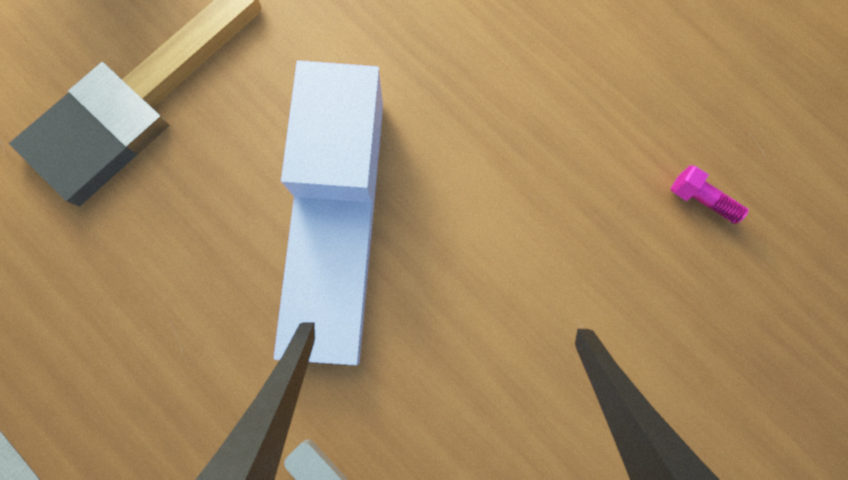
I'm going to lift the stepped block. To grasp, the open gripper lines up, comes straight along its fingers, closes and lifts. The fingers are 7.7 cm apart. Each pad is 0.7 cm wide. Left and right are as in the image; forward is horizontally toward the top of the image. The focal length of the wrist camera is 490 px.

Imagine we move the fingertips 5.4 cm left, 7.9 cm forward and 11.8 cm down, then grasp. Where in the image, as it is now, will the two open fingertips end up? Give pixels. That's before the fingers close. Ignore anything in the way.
(265, 189) and (402, 193)

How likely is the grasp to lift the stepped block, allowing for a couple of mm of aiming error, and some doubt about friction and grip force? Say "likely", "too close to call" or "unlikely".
likely

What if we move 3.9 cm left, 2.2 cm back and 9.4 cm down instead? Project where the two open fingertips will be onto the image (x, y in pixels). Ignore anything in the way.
(267, 381) and (431, 385)

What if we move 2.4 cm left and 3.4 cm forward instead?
(241, 217) and (492, 224)

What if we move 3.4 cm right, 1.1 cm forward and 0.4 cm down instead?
(429, 294) and (677, 300)

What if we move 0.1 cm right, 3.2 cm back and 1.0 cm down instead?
(321, 437) and (575, 442)

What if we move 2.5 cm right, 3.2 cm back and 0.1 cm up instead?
(397, 446) and (671, 452)

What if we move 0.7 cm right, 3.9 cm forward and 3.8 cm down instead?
(358, 227) and (556, 233)

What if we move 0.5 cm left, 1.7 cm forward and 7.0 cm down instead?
(335, 294) and (509, 298)

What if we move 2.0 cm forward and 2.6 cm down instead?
(332, 273) and (548, 278)
